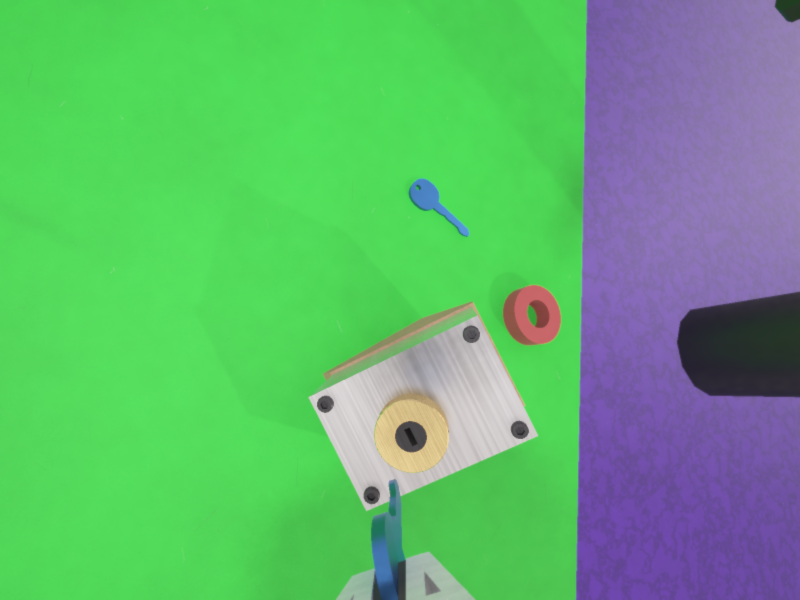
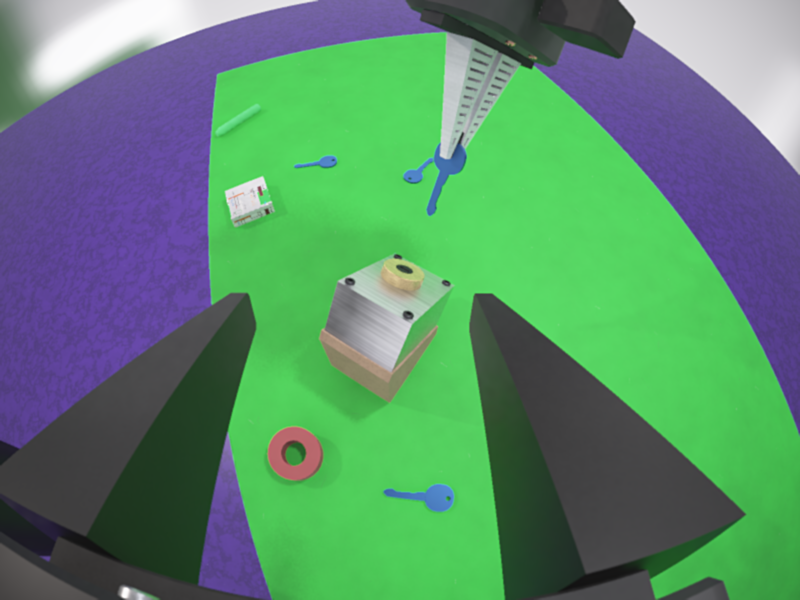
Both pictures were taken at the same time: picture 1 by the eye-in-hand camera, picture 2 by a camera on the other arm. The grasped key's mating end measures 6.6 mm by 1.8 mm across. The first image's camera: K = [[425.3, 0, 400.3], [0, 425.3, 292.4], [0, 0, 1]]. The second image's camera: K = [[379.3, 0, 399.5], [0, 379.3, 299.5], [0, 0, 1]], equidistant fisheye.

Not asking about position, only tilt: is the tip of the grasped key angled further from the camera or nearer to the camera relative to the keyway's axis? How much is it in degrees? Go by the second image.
8 degrees further

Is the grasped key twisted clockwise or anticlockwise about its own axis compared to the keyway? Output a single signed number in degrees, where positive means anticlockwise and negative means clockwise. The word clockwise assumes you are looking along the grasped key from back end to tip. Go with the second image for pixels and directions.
-10
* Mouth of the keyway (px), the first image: (410, 436)
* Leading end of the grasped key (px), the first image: (394, 484)
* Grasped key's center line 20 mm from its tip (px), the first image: (394, 519)
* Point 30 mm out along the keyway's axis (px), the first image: (403, 473)
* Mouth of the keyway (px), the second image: (404, 269)
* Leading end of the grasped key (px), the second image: (429, 215)
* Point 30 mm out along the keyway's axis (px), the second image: (419, 229)
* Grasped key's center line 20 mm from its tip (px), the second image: (439, 187)
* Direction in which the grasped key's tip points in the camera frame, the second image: [-0.27, 0.76, 0.60]
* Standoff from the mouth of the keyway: 41.8 mm
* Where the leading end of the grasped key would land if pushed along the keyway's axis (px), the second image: (408, 271)
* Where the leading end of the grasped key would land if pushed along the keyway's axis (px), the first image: (407, 430)

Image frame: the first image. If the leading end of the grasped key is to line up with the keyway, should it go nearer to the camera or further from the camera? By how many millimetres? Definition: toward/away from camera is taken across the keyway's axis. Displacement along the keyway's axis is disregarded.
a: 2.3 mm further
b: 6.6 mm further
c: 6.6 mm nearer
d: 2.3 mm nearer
a

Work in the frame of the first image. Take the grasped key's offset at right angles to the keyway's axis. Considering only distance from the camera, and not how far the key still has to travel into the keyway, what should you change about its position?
Move it farther from the camera

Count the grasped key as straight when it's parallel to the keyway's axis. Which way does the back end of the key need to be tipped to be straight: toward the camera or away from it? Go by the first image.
The back end needs to be tipped away from the camera.

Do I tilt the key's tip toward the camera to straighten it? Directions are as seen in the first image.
Yes.
